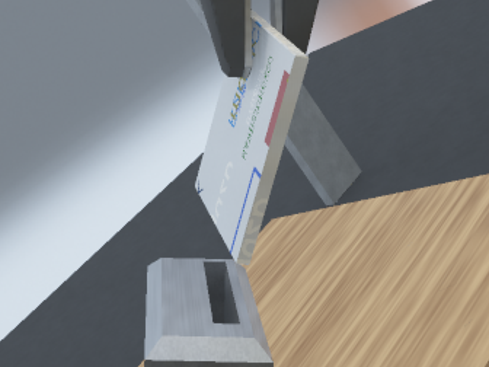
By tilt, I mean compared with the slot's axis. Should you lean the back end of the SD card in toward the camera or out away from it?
away
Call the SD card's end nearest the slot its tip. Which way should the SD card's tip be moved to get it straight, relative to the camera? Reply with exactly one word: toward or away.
toward
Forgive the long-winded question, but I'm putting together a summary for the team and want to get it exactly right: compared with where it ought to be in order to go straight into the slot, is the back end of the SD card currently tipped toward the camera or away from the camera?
Toward
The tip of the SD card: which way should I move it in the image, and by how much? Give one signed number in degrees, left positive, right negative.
-13°
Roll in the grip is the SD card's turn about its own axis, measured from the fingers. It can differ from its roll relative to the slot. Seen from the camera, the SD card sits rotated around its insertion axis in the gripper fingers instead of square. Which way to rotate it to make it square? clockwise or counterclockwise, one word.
clockwise
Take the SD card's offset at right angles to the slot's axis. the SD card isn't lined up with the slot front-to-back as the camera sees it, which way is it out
back, away from the camera
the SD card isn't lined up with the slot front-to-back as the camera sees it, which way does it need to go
forward, toward the camera
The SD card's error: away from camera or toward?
Away from the camera.
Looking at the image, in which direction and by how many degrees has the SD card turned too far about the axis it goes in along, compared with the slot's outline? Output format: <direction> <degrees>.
counterclockwise 13
